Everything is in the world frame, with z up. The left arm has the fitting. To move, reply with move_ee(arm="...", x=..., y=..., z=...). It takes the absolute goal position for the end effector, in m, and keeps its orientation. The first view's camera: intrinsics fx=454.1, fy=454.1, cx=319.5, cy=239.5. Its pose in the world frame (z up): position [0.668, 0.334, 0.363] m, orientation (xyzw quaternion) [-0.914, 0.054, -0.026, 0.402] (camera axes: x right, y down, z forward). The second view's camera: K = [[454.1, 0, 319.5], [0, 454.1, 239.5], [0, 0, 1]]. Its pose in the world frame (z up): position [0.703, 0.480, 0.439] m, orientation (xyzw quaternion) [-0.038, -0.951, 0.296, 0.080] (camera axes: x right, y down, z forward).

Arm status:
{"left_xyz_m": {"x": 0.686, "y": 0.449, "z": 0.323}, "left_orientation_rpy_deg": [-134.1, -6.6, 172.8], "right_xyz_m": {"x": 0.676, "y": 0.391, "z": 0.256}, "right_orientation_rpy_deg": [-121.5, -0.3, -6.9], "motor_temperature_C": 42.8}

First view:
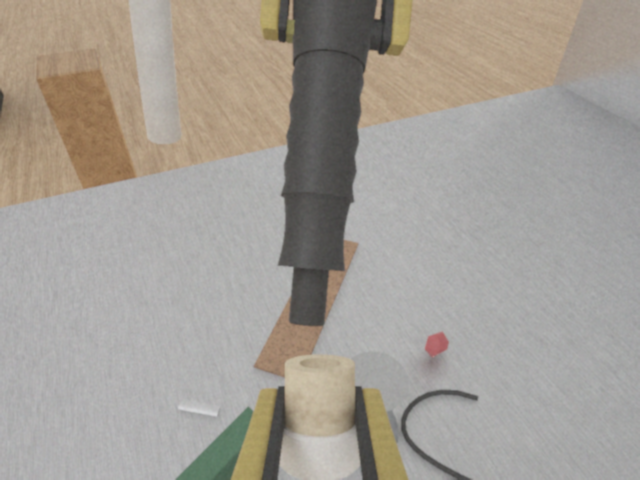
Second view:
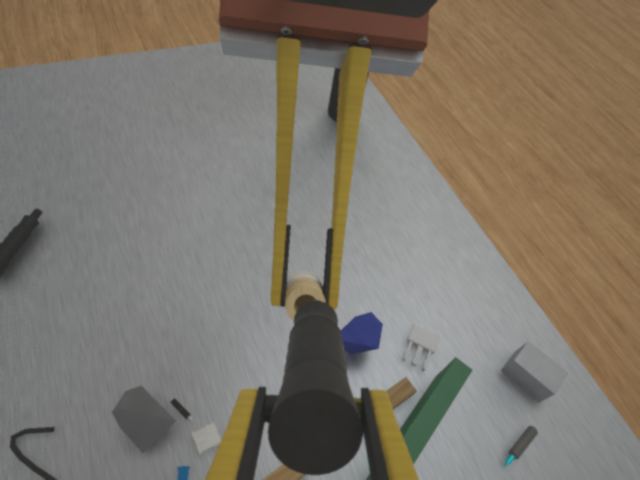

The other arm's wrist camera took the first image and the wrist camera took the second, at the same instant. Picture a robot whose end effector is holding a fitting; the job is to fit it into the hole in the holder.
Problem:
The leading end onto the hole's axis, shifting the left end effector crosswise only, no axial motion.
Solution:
move_ee(arm="left", x=0.689, y=0.450, z=0.322)
